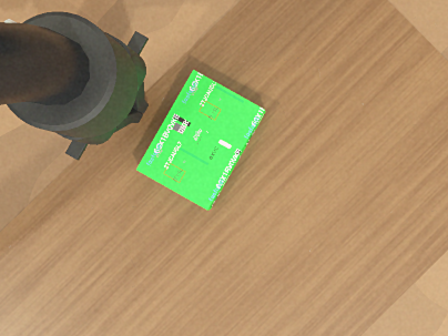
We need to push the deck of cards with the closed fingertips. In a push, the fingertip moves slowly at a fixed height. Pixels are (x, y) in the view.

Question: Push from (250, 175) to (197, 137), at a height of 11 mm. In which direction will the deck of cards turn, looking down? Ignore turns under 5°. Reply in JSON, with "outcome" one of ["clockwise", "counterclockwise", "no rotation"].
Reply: {"outcome": "no rotation"}
